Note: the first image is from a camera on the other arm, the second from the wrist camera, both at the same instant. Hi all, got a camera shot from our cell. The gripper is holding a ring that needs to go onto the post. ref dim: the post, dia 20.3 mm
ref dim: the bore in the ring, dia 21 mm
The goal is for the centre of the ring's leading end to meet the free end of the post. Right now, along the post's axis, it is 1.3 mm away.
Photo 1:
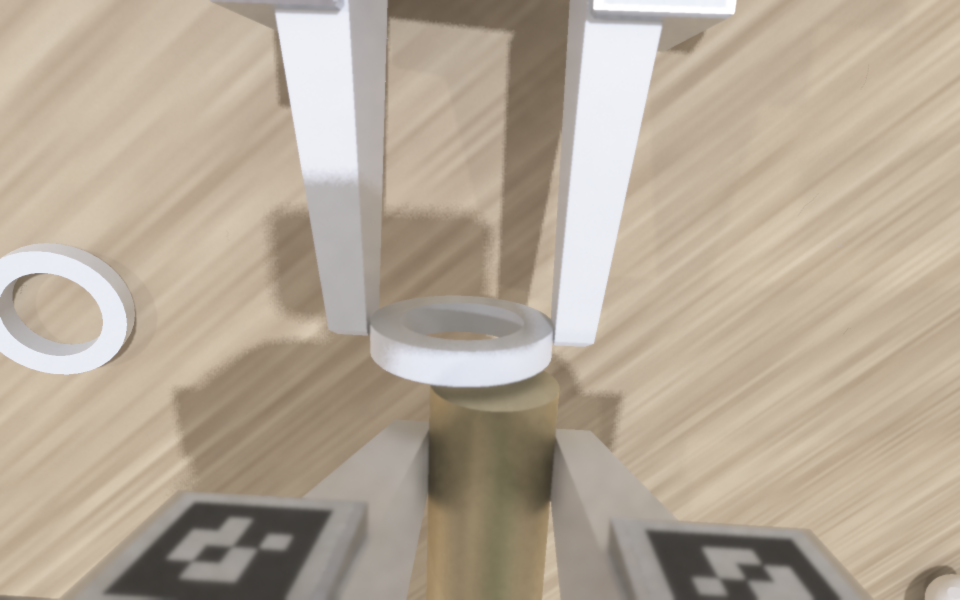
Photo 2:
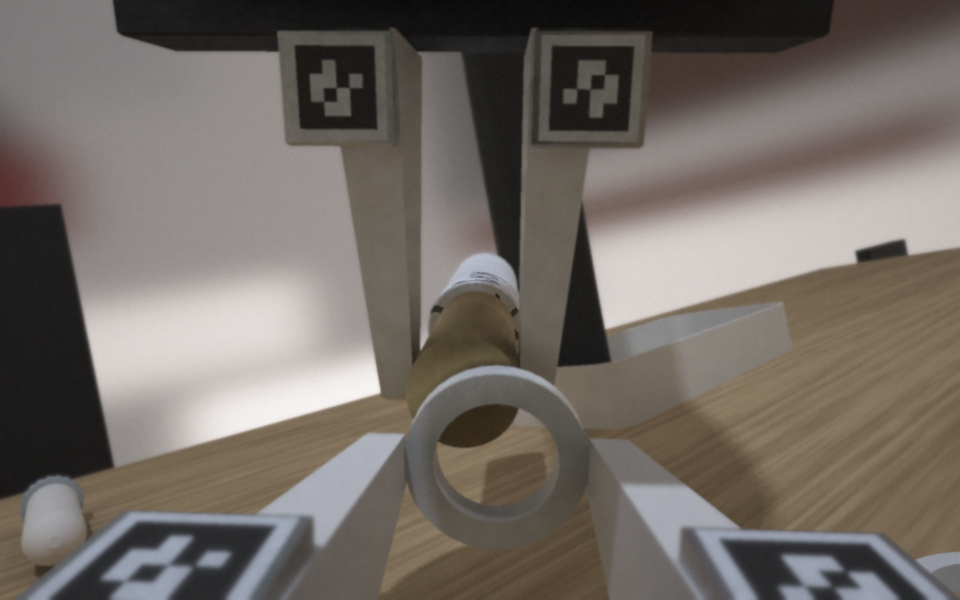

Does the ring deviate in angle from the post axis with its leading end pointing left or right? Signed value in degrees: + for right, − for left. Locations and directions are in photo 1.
0.0

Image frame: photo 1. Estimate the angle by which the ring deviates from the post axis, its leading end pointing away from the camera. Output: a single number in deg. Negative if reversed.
0.0

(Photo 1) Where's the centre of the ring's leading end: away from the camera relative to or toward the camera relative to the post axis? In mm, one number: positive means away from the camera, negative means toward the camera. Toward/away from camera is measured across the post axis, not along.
+10.1

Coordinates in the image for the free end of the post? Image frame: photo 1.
(494, 382)

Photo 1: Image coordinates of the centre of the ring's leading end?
(461, 351)

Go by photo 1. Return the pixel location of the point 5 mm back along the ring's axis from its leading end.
(462, 323)

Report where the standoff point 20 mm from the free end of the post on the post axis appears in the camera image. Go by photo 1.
(500, 257)

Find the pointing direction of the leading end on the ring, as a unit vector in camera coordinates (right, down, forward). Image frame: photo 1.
[-0.04, 0.96, 0.28]

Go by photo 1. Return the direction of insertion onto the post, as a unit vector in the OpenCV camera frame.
[-0.04, 0.96, 0.28]

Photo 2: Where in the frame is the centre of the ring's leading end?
(496, 450)

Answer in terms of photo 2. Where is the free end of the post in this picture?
(463, 393)

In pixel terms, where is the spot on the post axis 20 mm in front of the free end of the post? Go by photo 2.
(454, 437)

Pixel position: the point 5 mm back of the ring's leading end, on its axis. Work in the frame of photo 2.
(496, 462)

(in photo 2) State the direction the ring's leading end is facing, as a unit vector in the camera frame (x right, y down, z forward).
[0.04, -0.17, 0.99]

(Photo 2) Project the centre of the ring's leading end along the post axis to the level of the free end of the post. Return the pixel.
(496, 447)

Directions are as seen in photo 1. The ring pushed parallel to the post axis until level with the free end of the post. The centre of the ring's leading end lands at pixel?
(461, 358)

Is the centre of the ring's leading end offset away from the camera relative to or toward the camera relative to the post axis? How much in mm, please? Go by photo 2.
Away, 9.4 mm
